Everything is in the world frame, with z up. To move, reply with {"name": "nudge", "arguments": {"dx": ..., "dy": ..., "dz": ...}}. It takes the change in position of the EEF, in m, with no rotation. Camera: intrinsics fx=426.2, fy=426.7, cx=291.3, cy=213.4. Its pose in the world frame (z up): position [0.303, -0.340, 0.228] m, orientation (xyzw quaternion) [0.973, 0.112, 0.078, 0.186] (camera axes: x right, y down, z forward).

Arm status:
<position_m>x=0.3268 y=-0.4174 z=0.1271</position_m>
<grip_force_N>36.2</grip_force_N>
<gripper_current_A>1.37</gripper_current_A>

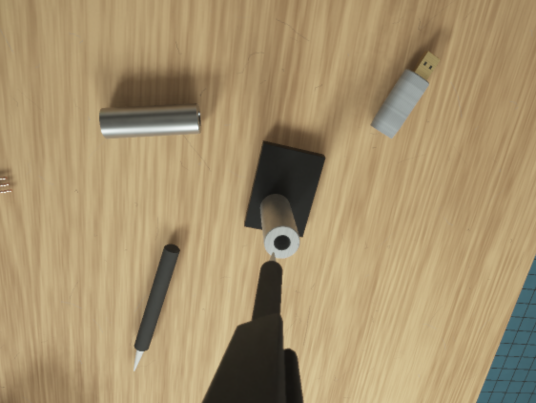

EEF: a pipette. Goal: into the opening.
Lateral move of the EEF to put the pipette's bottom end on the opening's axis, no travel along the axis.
{"name": "nudge", "arguments": {"dx": 0.0041, "dy": 0.0026, "dz": 0.0000}}
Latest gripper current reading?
1.37 A
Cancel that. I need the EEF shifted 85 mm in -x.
{"name": "nudge", "arguments": {"dx": -0.0850, "dy": 0.0000, "dz": 0.0000}}
